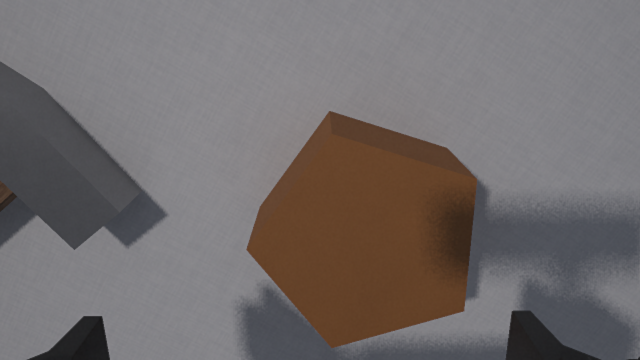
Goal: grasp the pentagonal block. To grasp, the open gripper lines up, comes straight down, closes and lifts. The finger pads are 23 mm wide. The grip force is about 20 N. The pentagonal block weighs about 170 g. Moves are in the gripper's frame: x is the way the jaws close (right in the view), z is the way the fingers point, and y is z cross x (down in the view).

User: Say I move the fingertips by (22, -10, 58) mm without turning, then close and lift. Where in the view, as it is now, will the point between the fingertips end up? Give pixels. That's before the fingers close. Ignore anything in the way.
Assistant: (367, 228)

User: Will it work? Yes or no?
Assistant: Yes
